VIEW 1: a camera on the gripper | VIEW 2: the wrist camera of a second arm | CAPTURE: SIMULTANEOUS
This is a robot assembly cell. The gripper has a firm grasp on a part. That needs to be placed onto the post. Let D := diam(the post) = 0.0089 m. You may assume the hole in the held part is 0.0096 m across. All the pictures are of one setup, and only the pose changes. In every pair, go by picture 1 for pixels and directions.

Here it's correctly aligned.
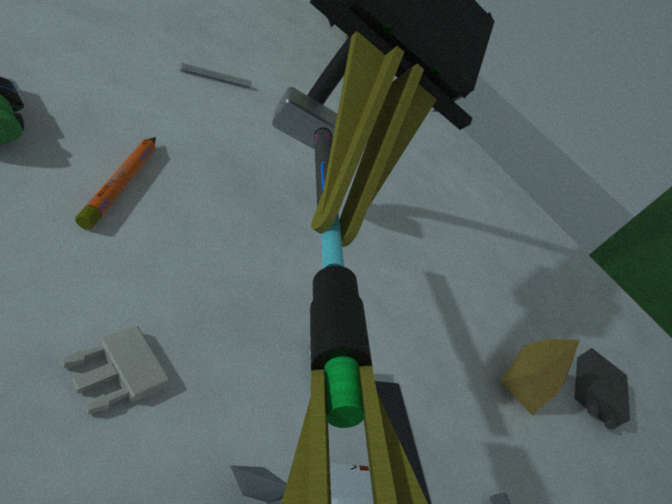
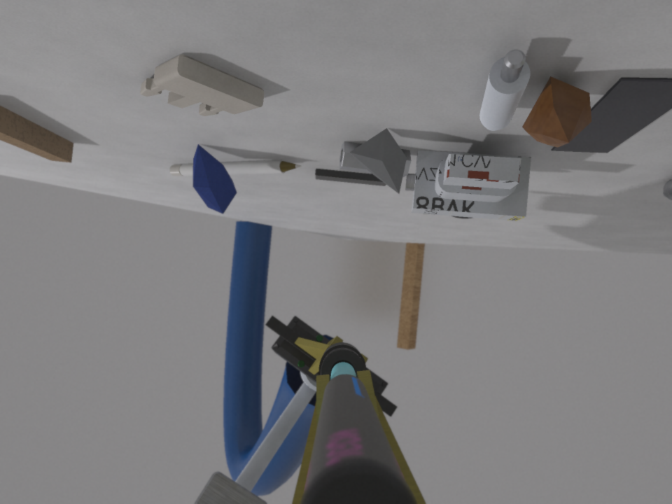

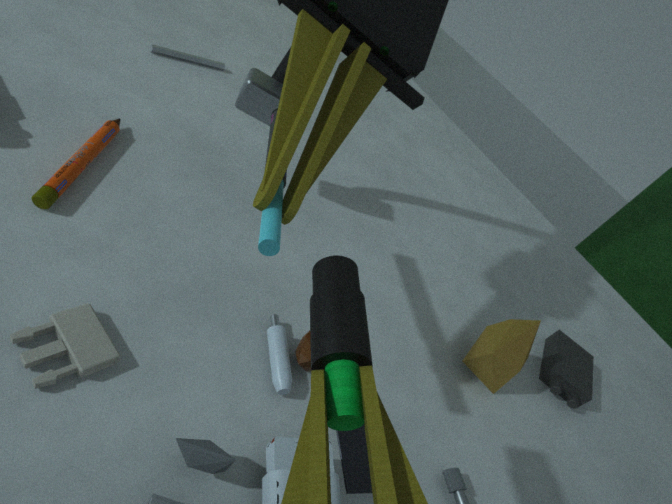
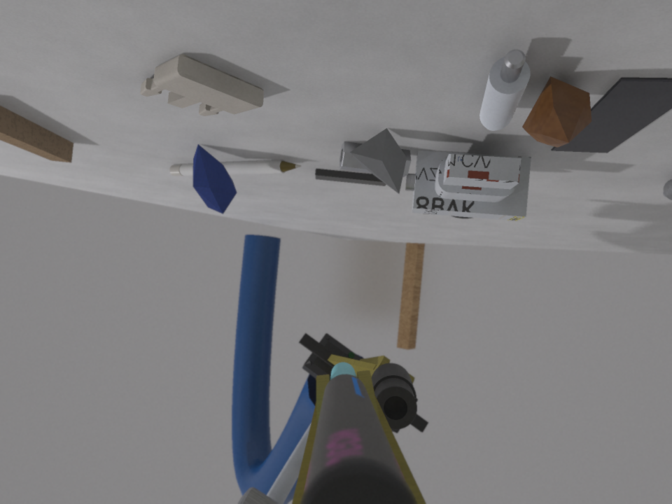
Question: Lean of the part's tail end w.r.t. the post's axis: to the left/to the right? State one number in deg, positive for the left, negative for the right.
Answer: 0
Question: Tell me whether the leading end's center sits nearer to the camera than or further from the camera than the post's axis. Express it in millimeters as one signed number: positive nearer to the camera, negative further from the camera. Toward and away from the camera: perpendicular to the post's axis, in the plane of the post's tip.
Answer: 3
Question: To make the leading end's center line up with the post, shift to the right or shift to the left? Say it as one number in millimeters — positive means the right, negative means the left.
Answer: -26
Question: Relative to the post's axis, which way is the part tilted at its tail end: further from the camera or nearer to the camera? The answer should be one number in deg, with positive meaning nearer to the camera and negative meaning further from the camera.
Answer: -8
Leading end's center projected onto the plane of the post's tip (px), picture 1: [332, 243]

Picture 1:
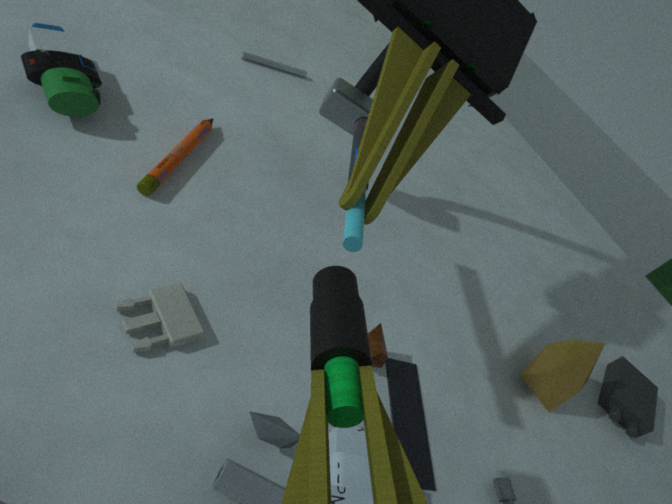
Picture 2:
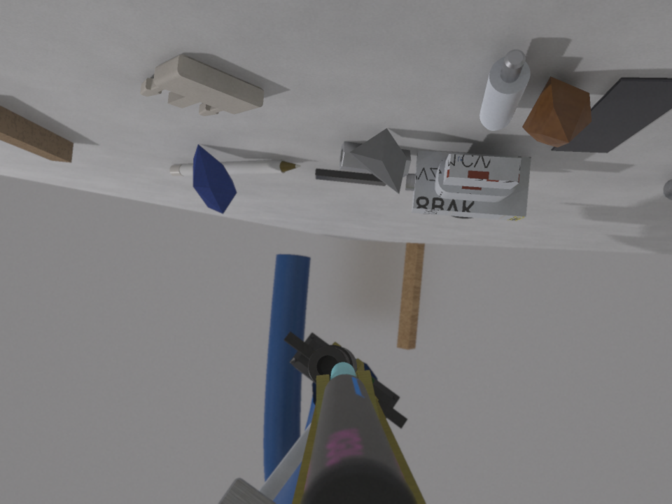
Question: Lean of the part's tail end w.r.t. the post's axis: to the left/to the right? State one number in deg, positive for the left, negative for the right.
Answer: -8
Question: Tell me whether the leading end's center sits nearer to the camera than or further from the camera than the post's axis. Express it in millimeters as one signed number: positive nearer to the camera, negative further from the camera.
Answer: 3
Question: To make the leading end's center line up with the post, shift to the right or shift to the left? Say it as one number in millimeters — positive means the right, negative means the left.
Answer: 6
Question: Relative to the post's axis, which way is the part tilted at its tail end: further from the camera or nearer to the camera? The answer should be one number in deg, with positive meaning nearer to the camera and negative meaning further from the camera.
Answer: 1
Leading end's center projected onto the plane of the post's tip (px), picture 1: [340, 237]

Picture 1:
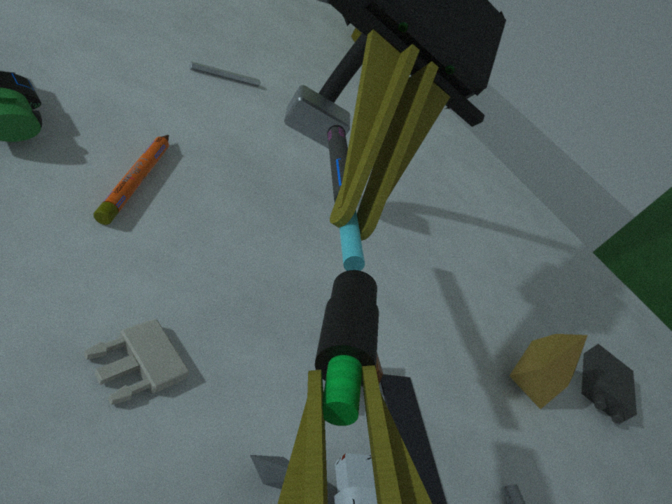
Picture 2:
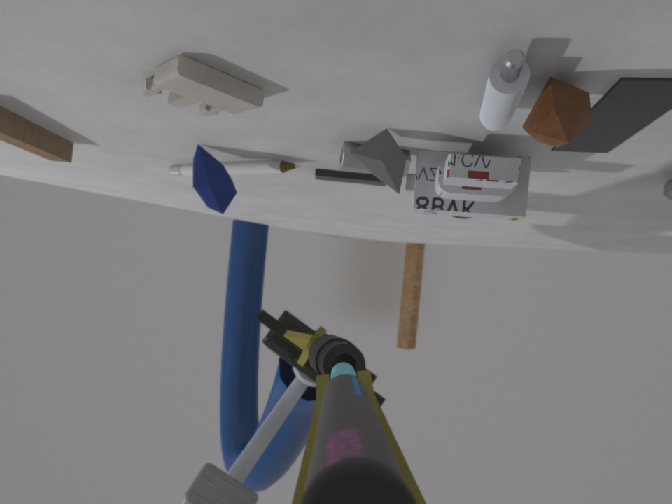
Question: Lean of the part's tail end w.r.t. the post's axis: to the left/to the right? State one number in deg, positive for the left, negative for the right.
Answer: 9
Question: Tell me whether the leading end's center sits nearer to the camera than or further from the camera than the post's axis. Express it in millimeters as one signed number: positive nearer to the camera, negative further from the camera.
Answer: -2
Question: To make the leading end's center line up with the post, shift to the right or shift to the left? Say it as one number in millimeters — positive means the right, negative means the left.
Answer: 1
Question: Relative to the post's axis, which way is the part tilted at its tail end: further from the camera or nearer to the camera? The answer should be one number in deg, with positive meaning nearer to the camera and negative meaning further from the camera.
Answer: 5
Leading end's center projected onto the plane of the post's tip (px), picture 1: [352, 268]

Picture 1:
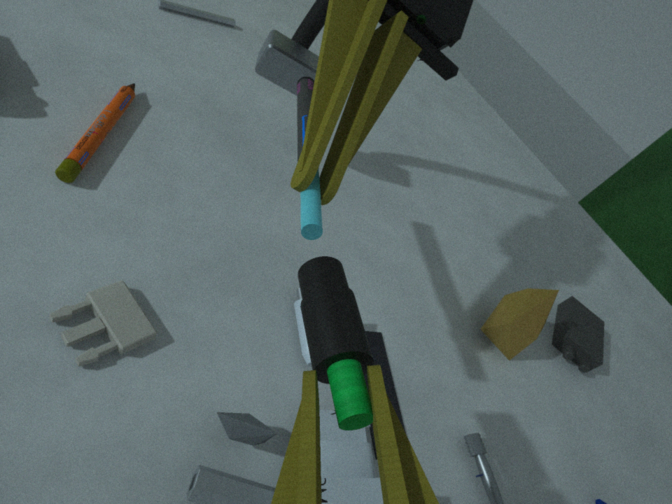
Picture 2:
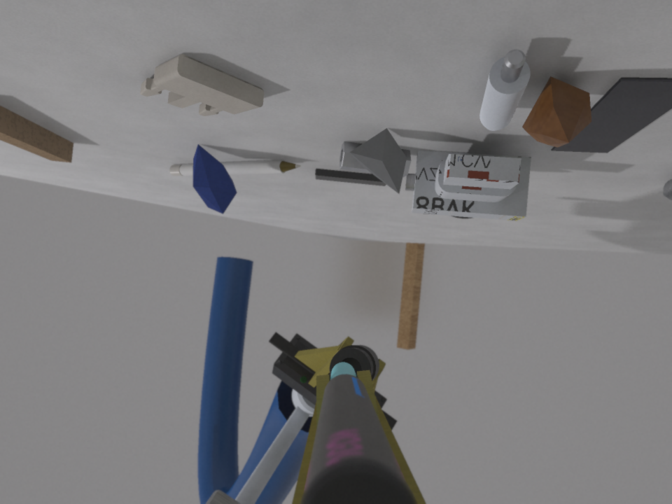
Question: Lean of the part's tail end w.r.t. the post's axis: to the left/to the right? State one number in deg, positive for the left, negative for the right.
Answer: -8
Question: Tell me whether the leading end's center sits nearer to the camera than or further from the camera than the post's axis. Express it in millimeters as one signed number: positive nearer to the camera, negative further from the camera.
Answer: -2
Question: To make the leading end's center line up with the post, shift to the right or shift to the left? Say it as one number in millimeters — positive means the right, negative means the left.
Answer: -3
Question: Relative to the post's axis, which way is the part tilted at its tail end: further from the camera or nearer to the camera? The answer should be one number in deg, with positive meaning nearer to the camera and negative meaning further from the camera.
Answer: -2
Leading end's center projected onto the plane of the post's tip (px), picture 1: [318, 234]

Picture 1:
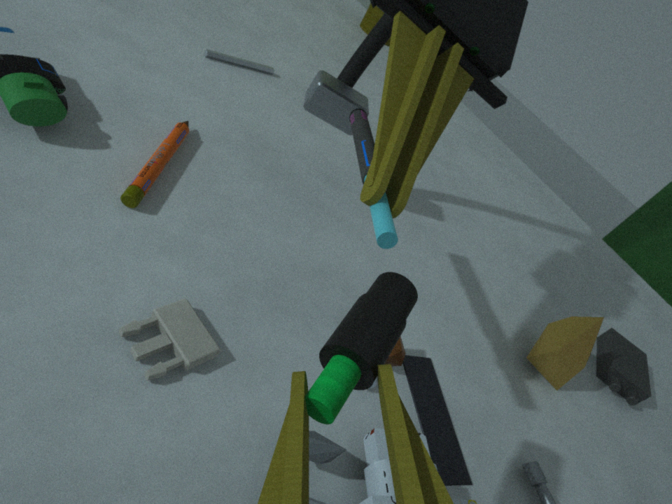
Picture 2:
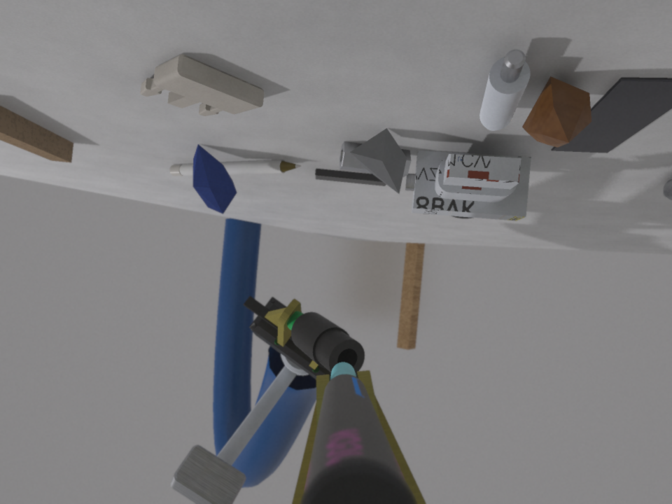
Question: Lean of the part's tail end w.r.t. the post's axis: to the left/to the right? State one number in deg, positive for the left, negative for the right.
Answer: 31
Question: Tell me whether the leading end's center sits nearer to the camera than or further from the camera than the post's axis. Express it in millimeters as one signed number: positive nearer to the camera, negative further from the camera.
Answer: -4
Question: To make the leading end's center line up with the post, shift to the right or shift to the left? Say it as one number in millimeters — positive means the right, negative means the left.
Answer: 1
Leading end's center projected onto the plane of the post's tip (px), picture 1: [386, 248]
